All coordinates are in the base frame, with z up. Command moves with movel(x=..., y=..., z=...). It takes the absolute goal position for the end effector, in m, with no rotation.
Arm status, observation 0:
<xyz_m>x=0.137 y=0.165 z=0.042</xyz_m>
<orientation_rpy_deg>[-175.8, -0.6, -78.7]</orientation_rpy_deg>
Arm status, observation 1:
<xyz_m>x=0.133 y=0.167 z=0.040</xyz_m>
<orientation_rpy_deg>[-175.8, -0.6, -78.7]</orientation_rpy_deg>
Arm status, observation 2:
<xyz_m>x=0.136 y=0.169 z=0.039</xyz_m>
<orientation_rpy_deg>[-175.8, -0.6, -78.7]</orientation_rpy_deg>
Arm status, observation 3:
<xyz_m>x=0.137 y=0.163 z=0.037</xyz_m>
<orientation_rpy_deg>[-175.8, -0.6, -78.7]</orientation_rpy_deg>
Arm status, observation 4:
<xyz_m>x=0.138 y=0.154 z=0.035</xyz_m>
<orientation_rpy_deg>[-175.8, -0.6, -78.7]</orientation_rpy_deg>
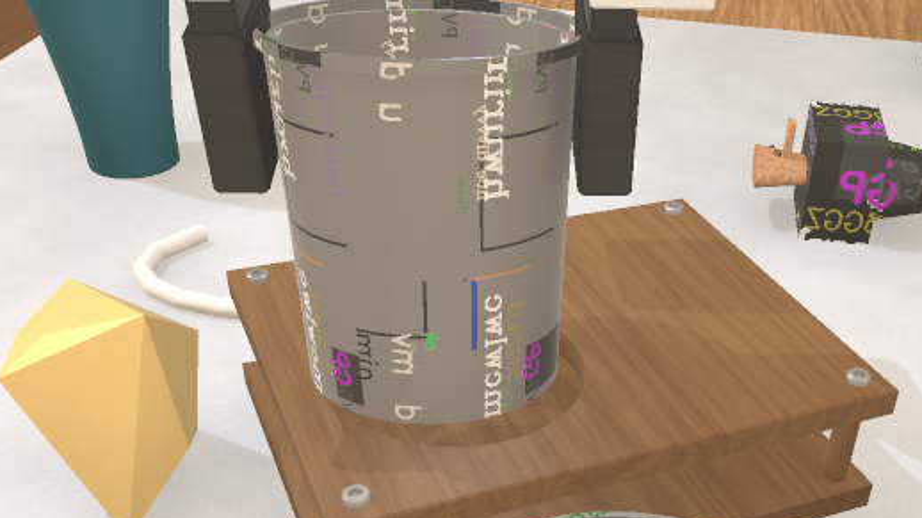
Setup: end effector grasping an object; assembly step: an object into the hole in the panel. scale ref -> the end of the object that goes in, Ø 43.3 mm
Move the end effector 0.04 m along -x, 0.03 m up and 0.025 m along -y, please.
movel(x=0.098, y=0.129, z=0.065)

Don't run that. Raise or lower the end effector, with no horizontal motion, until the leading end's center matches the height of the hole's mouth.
movel(x=0.138, y=0.154, z=0.031)
